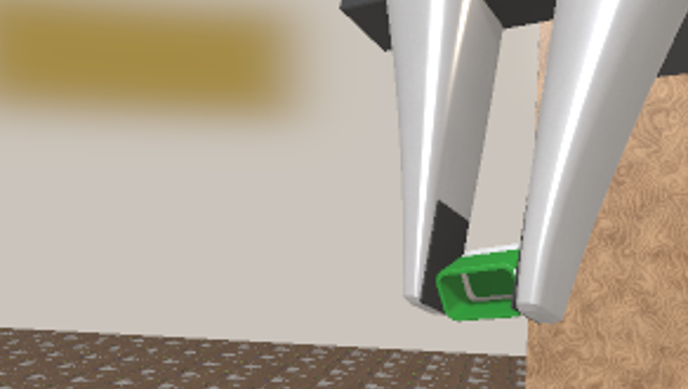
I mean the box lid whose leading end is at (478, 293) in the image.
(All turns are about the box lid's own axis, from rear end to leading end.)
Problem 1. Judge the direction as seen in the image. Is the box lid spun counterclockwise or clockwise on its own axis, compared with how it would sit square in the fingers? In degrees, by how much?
Counterclockwise, 8°
